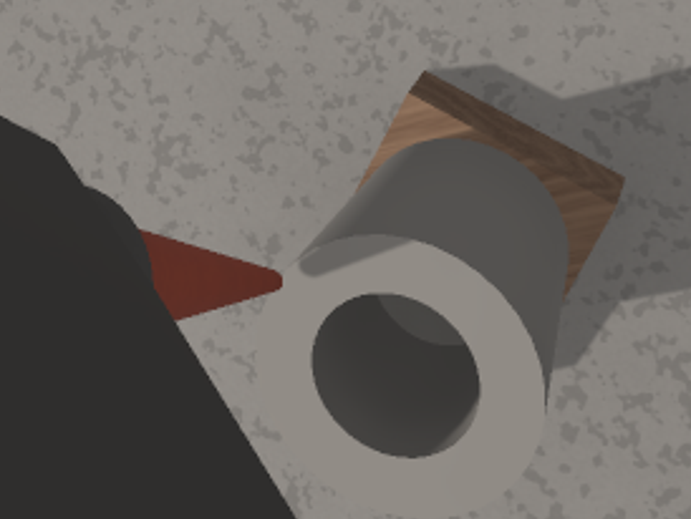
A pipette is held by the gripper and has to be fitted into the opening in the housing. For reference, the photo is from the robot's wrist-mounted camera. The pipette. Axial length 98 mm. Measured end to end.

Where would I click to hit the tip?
[273, 280]
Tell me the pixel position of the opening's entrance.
[393, 374]
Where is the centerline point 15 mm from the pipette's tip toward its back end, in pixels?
[210, 279]
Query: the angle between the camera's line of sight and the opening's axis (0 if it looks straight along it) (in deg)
18
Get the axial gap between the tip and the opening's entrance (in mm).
3
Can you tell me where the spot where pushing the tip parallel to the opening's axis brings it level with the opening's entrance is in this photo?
[279, 274]
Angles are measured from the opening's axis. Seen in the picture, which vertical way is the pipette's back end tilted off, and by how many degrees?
Up, 12°
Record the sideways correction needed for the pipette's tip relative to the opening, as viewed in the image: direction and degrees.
Left, 10°
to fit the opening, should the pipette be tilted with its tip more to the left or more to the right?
left
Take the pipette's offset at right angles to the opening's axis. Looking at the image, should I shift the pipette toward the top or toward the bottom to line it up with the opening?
Shift it toward the bottom of the image.
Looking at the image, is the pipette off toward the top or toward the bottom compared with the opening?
It's off toward the top of the image.
